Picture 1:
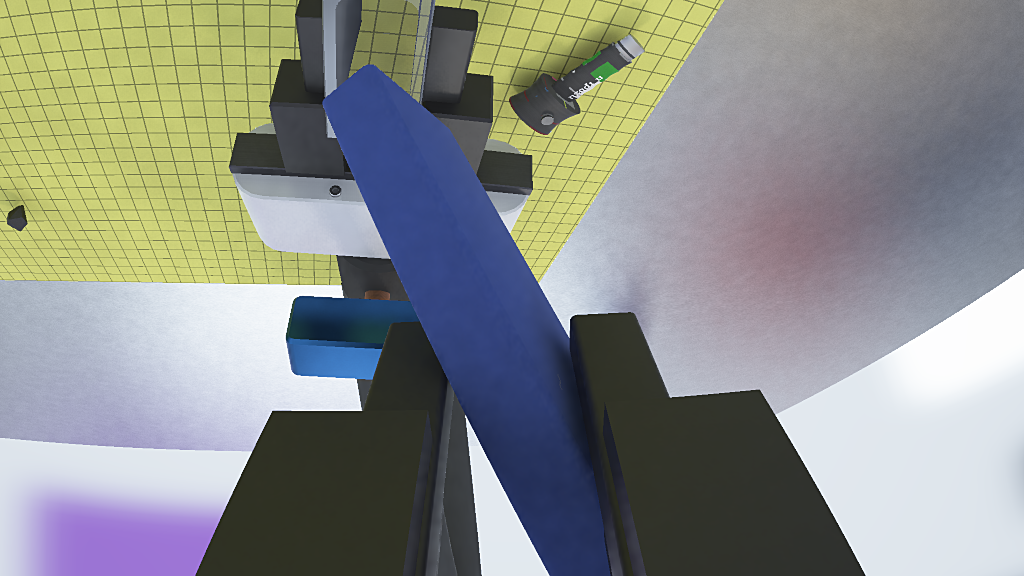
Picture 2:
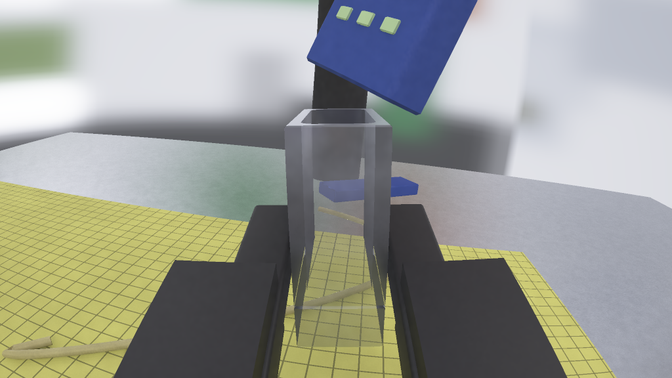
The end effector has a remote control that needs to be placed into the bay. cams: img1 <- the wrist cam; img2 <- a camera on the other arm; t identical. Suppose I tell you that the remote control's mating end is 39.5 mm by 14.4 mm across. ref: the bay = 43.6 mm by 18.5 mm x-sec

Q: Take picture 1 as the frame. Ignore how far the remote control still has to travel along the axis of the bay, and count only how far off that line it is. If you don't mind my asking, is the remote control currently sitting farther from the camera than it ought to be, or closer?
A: farther
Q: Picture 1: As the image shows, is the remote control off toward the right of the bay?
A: Yes
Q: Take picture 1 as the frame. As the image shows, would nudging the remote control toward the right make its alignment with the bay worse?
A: Yes
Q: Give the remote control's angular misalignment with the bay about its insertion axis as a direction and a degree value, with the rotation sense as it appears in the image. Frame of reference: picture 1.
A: anticlockwise 37 deg
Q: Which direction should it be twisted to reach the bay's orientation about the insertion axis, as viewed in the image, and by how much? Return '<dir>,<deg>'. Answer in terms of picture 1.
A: clockwise,37
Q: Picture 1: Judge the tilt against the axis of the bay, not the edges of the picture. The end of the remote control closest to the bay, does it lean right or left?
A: It leans left.
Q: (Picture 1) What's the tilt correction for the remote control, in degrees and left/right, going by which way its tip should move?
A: 26° right
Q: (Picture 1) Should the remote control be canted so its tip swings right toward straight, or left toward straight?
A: Right
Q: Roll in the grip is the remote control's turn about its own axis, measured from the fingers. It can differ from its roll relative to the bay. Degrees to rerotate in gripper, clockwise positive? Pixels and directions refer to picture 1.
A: +23°
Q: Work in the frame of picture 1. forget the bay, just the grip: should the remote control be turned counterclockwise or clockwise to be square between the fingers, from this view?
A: clockwise
